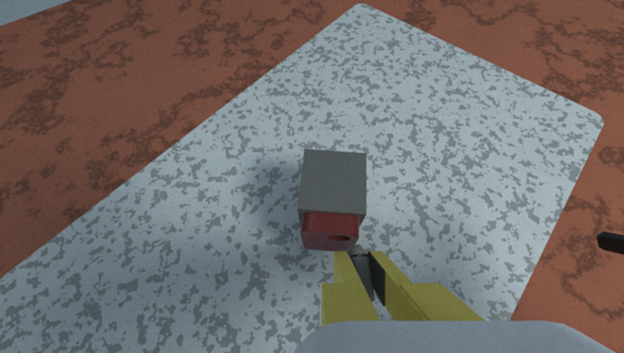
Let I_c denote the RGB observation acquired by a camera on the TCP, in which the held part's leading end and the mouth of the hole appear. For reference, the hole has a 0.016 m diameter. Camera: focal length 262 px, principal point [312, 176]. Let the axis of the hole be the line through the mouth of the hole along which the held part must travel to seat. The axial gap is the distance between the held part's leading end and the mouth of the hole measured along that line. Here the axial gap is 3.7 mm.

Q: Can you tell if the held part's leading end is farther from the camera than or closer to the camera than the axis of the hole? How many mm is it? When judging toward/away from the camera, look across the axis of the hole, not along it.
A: Can't tell exactly from this view: probably between 4 mm closer and 9 mm farther. A closer look or another angle would help.
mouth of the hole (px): [339, 238]
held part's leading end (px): [356, 245]
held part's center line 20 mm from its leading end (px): [360, 275]
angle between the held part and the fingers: 59.2 degrees
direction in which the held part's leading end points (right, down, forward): [-0.07, -0.86, 0.51]
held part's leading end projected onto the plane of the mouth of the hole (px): [356, 240]
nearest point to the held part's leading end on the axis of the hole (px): [339, 243]
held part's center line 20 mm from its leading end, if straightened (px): [355, 275]
